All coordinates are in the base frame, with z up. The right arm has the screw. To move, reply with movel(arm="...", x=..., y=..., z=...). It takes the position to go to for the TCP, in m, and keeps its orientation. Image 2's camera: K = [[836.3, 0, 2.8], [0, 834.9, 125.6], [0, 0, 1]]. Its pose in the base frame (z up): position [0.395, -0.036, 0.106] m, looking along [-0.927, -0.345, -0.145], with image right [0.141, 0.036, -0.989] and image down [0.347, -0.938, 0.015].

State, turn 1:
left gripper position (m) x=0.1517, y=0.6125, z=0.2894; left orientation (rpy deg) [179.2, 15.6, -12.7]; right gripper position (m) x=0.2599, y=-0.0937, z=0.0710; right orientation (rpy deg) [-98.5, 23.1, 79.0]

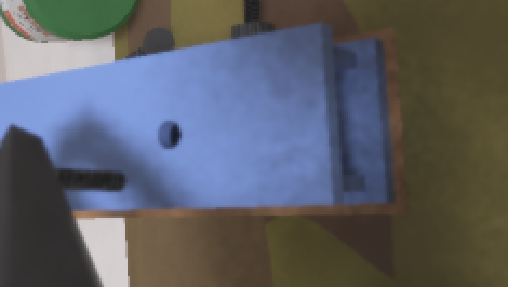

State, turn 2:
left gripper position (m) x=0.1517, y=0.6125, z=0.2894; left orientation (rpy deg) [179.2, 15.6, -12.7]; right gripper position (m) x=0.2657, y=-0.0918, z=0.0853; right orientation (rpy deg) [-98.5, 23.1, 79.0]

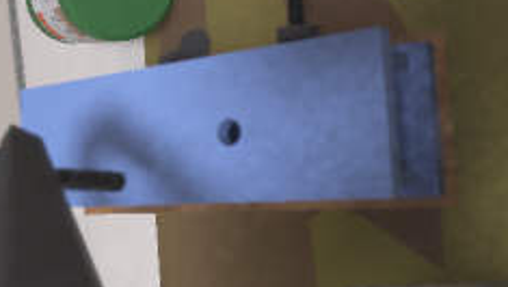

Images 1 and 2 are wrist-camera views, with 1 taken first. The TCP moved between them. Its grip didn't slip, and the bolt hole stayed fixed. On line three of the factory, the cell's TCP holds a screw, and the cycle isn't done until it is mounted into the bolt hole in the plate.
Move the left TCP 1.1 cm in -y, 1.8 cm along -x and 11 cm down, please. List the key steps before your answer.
Now at x=0.1517, y=0.6125, z=0.2894
Move by x=-0.0180, y=-0.0110, z=-0.1100
x: 0.1517 - 0.0180 = 0.1337
y: 0.6125 - 0.0110 = 0.6015
z: 0.2894 - 0.1100 = 0.1794
Answer: movel(arm="left", x=0.1337, y=0.6015, z=0.1794)
